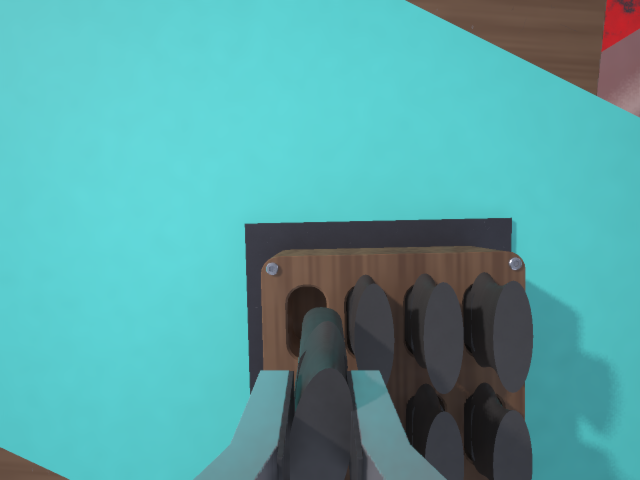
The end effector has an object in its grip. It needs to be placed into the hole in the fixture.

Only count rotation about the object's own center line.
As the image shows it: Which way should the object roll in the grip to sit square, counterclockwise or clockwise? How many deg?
counterclockwise, 7°
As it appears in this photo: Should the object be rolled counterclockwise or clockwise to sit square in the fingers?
counterclockwise
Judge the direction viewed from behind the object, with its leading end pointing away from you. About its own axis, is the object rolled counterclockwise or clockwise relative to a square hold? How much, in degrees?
clockwise, 7°
